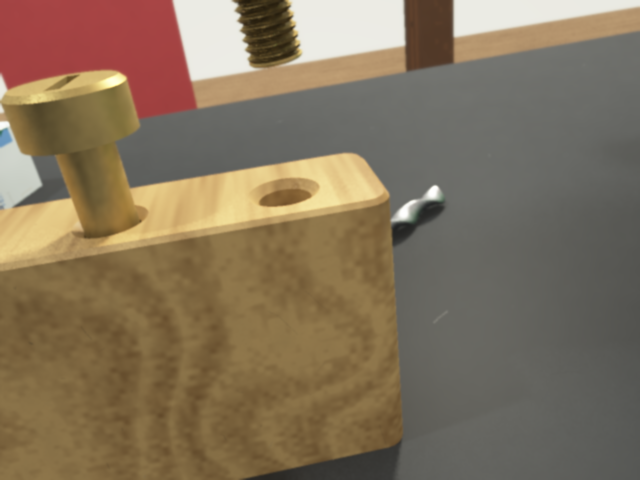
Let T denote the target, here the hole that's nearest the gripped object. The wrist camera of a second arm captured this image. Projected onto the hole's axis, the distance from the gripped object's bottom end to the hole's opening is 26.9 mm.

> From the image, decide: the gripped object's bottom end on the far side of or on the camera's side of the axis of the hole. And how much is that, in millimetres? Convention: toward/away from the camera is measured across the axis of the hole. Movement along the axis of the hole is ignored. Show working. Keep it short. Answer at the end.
Leading end at (276, 60), hole at (283, 191)
Gap along the axis ≈ 26.9 mm
Pushed straight in, it lands at (293, 178)
Its miss has a component of 10.8 px away from the camera
Scale that way ≈ 1.61 px/mm
Offset = 10.8 / 1.61 = 6.7 mm
Answer: 6.7 mm to the far side
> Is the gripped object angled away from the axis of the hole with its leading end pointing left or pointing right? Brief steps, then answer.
Leading end at (276, 60)
10 mm back along its center line: (264, 9)
If it were straight, that would be at (268, 8)
The difference has a component of 4.5 px left
At about 4.98 px/mm, that's 4.5 / 4.98 = 0.9 mm
Its back end leans asin(0.9 / 10) = 5° that way, so its leading end points right
Answer: right
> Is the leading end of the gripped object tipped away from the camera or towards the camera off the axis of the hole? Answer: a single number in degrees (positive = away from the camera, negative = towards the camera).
4
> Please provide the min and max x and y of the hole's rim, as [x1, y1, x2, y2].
[256, 180, 310, 202]
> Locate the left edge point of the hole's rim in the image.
(256, 195)
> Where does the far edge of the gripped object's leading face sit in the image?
(274, 54)
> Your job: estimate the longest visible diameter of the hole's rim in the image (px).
54
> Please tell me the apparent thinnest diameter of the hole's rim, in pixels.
21
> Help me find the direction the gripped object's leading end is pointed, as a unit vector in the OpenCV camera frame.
[0.20, 0.82, 0.54]
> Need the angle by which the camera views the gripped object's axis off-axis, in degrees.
77
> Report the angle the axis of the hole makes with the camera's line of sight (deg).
68
